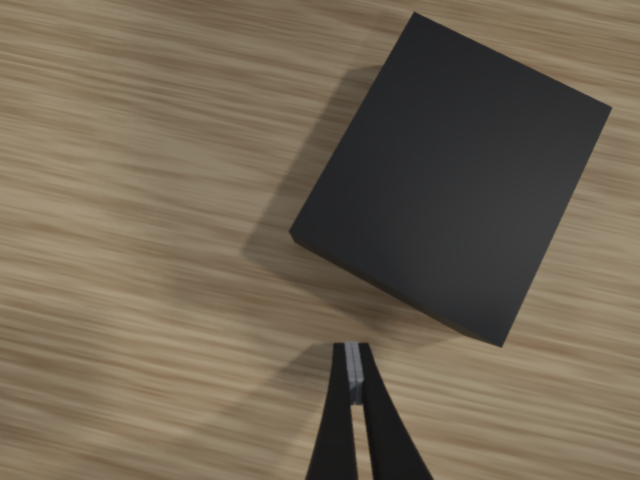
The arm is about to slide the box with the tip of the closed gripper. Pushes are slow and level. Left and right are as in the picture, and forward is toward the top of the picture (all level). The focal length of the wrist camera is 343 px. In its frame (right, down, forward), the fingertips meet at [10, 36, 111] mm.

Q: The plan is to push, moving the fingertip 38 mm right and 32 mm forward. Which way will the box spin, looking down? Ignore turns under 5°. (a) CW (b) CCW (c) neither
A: b

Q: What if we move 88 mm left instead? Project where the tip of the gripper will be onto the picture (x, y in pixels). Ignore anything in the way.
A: [77, 352]
